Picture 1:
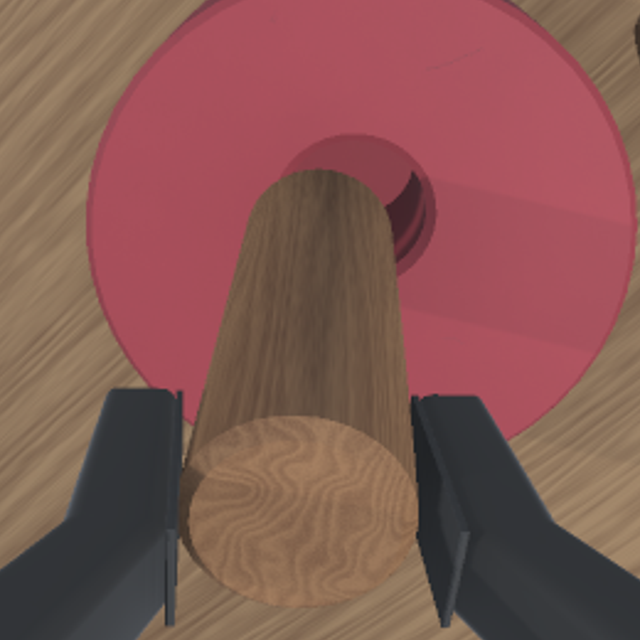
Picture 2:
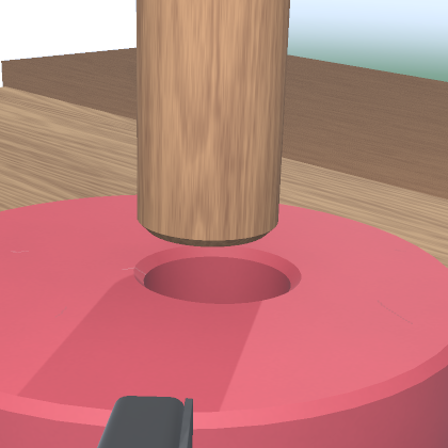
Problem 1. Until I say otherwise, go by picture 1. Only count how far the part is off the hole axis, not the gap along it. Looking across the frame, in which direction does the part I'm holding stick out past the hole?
To the left.
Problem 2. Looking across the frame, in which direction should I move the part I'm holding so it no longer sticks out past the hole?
To the right.
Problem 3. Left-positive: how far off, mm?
7 mm
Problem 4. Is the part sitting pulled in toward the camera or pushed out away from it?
Pushed out away from the camera, 2 mm.
